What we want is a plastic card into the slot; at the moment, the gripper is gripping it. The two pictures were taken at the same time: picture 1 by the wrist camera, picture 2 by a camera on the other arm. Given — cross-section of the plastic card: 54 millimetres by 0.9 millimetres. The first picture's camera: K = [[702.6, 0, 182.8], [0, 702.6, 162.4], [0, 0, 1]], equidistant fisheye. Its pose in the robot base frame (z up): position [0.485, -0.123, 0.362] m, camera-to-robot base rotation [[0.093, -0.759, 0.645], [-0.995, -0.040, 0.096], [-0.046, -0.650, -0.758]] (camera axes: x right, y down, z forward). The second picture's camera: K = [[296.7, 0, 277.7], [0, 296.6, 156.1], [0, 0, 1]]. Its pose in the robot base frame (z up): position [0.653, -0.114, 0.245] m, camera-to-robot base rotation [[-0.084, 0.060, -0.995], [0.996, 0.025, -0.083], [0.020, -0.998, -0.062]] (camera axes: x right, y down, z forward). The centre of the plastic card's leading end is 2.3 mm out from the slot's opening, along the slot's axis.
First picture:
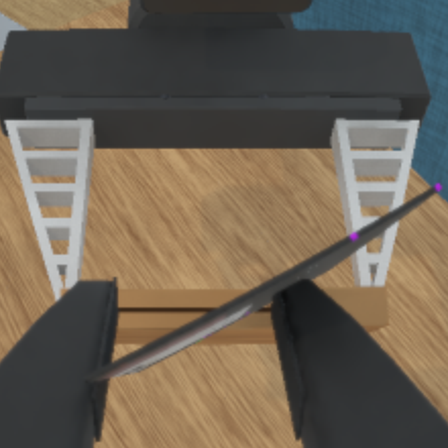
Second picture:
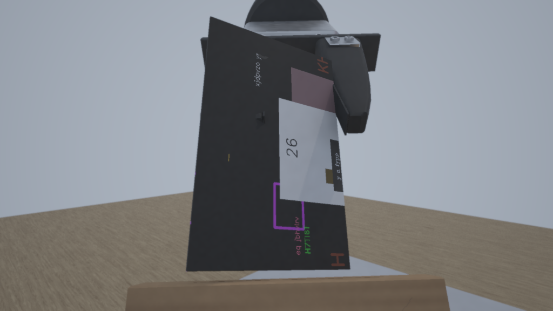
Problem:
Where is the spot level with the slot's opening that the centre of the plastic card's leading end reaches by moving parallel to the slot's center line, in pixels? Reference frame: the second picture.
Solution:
(278, 278)
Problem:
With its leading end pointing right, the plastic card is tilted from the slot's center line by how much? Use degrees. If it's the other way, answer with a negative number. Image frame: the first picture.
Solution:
+1.0
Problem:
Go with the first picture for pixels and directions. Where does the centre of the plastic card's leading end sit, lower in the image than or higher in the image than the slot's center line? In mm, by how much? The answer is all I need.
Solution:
3 mm lower
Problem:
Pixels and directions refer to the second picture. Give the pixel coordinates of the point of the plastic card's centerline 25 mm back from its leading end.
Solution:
(277, 188)
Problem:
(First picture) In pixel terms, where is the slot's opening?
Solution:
(223, 310)
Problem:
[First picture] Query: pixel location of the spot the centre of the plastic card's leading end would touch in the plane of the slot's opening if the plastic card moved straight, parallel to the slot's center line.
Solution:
(234, 321)
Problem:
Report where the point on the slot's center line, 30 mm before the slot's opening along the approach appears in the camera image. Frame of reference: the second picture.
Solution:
(284, 177)
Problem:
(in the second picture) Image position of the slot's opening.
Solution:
(288, 279)
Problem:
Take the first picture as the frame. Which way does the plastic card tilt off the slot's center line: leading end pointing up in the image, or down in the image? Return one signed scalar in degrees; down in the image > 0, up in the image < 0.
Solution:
-3.3
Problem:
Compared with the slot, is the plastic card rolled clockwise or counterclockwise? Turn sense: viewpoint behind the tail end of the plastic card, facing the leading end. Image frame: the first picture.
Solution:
counterclockwise
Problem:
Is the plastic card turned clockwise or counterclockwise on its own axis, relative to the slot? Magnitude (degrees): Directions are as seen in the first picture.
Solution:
27.7° counterclockwise
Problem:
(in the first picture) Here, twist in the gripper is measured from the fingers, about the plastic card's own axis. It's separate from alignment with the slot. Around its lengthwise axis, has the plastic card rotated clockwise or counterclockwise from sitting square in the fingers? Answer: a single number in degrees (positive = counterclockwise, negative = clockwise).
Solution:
+27.7
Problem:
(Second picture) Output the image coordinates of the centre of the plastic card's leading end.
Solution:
(278, 270)
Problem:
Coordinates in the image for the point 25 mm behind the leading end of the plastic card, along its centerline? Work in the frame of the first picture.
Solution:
(241, 313)
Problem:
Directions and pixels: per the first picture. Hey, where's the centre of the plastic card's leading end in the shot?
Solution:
(235, 320)
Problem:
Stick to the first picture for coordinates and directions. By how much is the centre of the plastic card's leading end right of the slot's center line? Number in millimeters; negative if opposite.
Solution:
+3
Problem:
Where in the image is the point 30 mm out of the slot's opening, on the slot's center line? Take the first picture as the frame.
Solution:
(231, 291)
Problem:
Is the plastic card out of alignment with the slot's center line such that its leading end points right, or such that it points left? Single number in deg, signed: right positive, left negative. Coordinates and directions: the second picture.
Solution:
-1.0
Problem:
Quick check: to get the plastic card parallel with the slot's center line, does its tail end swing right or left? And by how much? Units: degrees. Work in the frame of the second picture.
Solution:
1.0° left
